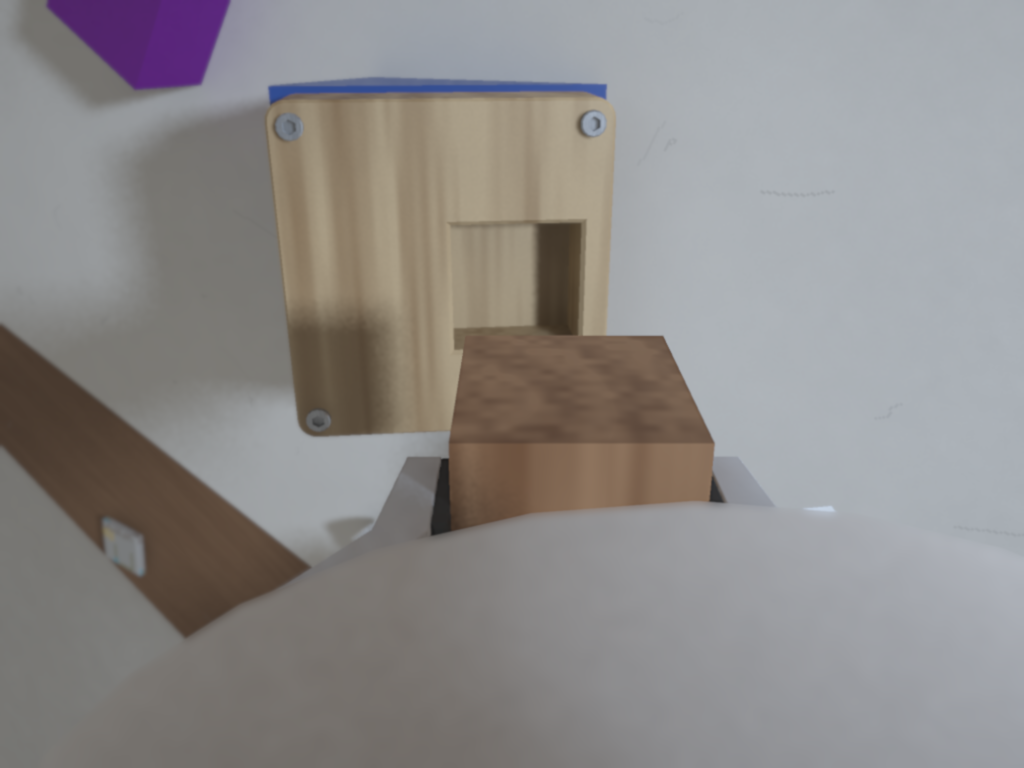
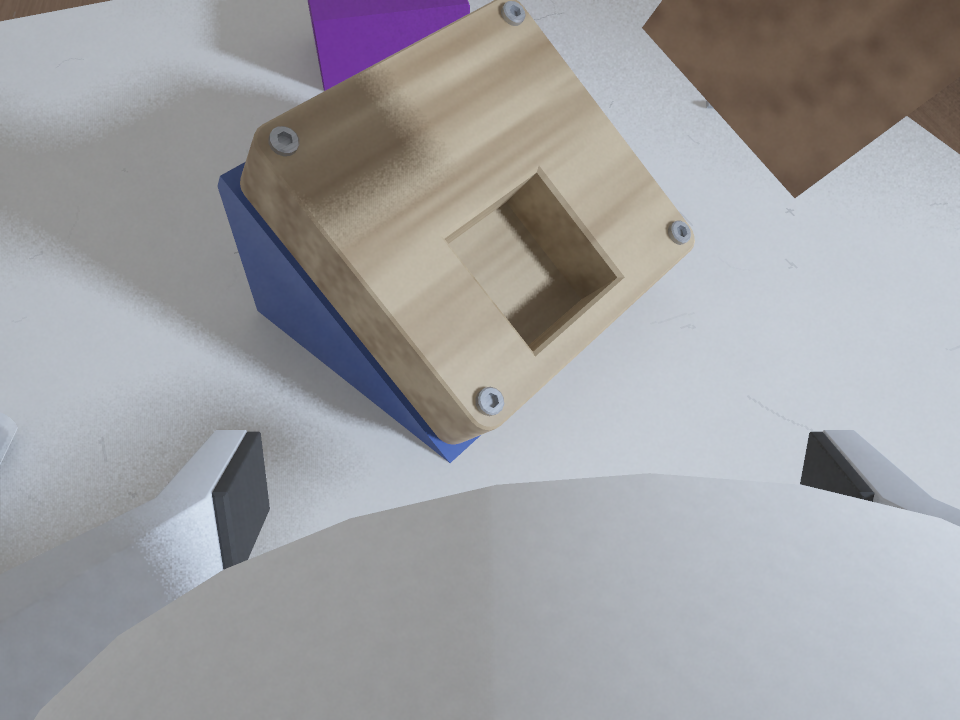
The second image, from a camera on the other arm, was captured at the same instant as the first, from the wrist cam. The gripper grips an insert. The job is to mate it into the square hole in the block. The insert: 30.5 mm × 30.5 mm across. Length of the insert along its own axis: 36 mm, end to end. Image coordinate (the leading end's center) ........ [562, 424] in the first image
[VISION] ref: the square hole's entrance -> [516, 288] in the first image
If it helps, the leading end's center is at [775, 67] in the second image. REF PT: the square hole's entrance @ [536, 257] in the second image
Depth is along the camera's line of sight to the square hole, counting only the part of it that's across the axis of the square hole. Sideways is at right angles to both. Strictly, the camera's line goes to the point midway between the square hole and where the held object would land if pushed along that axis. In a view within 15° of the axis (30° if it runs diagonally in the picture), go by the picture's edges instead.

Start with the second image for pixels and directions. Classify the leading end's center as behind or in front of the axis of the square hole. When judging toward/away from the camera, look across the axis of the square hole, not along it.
in front
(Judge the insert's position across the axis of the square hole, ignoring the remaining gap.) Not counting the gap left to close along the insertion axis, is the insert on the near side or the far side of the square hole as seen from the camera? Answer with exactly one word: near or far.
near
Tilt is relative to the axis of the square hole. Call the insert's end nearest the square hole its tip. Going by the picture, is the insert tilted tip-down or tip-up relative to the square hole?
tip-down
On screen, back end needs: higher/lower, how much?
Lower, 6.1°
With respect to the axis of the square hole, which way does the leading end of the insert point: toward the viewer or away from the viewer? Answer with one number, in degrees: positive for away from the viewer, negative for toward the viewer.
+0.1
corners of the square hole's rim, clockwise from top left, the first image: [450, 226], [582, 223], [578, 346], [454, 351]
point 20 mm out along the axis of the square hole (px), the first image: [526, 314]
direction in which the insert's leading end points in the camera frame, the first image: [0.00, -0.39, 0.92]
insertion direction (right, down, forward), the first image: [-0.11, -0.38, 0.92]
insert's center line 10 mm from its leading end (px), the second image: [826, 17]
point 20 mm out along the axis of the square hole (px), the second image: [583, 221]
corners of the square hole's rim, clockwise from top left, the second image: [445, 236], [538, 170], [619, 276], [535, 350]
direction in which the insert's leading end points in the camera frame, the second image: [-0.34, 0.33, 0.88]
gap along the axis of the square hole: 74.4 mm
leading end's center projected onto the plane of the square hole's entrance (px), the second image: [532, 256]
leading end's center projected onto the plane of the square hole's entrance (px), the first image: [513, 292]
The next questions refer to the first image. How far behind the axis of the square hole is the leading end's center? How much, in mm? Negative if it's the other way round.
+0.6
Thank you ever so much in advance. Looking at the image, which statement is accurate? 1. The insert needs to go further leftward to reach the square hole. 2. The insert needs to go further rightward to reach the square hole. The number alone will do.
2
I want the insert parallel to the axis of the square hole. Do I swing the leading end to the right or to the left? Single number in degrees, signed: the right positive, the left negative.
-5.7
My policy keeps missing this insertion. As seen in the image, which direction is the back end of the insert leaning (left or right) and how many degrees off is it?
Left, 5.7 degrees
